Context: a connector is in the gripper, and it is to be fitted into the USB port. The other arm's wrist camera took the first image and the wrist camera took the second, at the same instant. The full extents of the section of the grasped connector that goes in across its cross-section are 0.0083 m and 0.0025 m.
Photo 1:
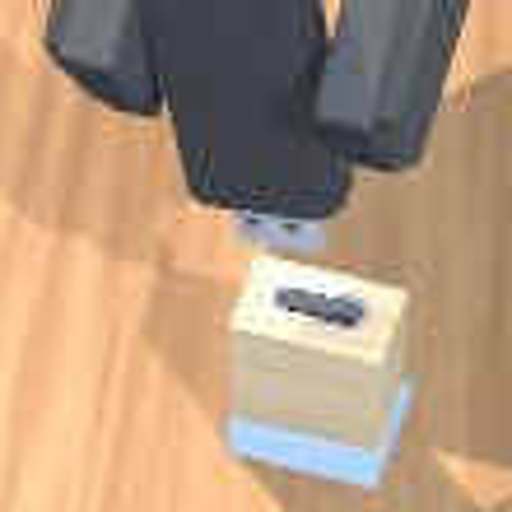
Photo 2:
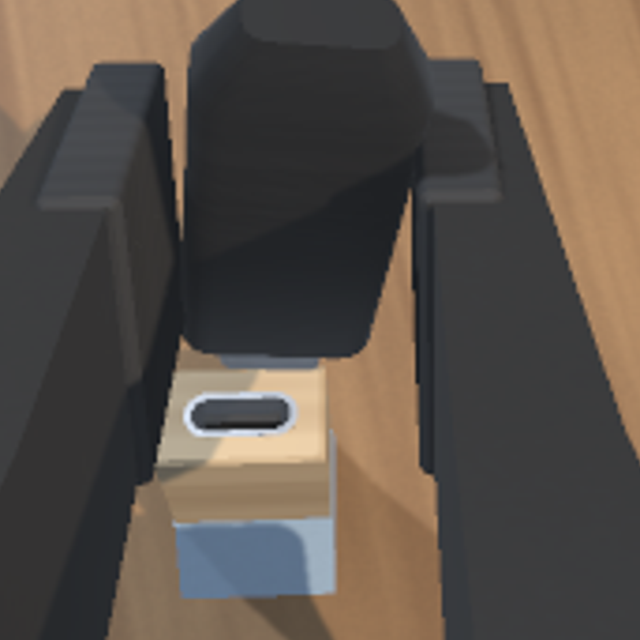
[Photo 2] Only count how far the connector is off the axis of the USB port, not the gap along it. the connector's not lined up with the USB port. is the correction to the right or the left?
to the left
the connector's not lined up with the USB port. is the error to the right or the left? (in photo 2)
to the right
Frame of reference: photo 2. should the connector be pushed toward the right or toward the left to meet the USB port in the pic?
toward the left
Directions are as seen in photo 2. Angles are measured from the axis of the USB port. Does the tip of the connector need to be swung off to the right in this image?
Yes.
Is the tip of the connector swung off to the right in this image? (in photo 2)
No.
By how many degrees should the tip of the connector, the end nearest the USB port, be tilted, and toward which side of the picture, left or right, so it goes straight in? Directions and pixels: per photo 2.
8° to the right
